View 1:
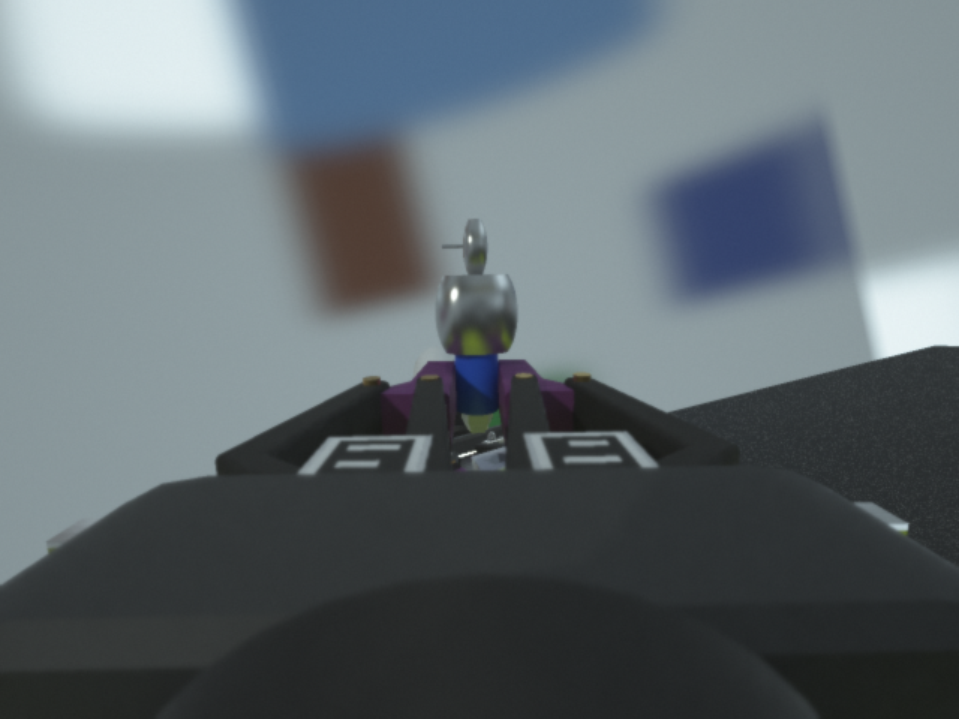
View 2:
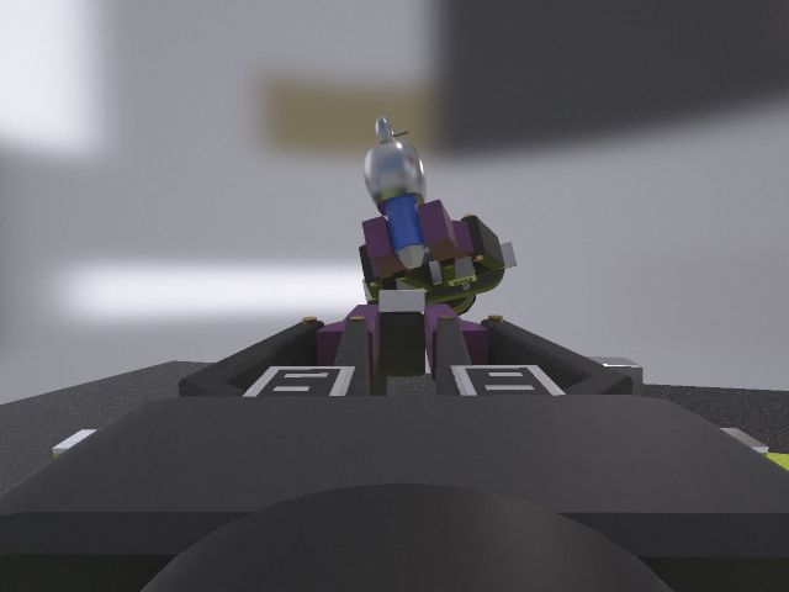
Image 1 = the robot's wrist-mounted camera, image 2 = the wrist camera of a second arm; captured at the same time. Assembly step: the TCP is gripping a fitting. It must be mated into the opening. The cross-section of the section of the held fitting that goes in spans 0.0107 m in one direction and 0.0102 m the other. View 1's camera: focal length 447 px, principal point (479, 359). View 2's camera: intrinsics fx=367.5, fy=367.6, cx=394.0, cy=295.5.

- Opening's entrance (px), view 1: (501, 456)
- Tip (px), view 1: (477, 430)
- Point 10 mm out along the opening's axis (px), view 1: (495, 428)
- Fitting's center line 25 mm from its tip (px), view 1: (476, 357)
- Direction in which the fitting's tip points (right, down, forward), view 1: [0.02, 0.98, 0.19]
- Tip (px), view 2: (414, 266)
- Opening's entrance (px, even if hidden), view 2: (401, 291)
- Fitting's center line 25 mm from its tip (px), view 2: (402, 211)
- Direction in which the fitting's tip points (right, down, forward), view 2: [0.19, 0.97, -0.17]
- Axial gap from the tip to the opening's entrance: 10 mm
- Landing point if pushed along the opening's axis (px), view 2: (414, 291)
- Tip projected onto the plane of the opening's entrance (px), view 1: (484, 459)
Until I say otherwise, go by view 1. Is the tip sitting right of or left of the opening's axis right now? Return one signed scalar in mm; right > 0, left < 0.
-6
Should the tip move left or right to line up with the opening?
Right
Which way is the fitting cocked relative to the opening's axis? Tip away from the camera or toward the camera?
Away
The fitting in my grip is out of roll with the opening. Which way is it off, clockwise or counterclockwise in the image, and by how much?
Clockwise, by 9°.
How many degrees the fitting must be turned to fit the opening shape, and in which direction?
9° counterclockwise
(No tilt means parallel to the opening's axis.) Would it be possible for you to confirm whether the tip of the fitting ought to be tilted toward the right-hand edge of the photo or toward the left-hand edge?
It ought to be tilted toward the right-hand edge.
